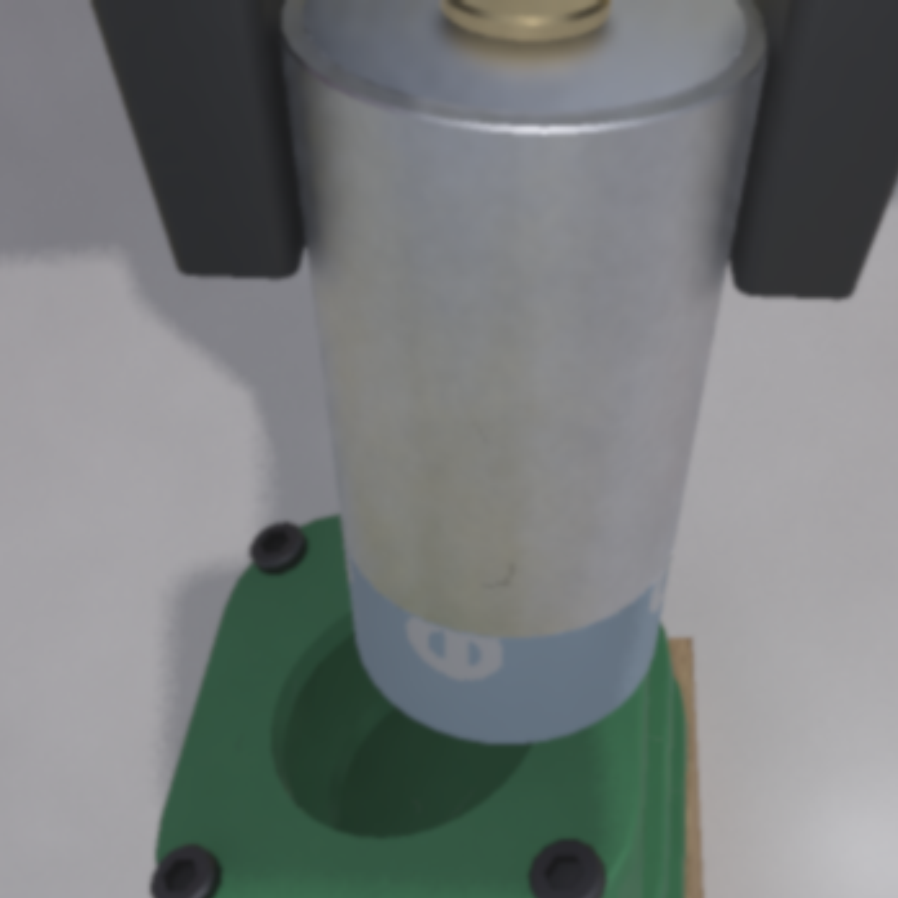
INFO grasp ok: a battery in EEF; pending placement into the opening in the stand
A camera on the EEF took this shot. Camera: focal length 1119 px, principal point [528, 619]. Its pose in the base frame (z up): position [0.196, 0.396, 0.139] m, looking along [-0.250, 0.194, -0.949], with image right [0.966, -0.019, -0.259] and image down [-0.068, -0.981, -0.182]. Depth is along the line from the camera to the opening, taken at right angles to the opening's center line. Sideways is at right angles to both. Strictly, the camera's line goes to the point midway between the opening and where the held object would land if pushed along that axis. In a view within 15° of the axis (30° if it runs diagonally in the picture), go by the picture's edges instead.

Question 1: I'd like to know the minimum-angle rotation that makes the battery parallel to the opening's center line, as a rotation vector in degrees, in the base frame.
[6, -14, 6]
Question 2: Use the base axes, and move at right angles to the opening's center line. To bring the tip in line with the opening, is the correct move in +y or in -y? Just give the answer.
-y
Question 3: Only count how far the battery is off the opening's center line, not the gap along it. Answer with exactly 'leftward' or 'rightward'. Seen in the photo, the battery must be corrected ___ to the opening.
leftward
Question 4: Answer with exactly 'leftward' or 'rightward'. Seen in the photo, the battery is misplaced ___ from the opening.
rightward
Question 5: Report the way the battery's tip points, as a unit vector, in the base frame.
[-0.27, -0.49, -0.83]
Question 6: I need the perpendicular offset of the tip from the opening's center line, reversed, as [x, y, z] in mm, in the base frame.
[-12.6, -1.2, 0.6]
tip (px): [506, 622]
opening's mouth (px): [406, 702]
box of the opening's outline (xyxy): [271, 585, 548, 837]
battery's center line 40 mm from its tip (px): [520, 187]
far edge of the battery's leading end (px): [450, 525]
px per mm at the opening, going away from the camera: 8.3
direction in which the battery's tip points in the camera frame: [-0.04, 0.65, 0.76]
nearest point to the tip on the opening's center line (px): [368, 644]
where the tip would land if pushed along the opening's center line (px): [534, 684]
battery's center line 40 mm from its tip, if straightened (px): [331, 236]
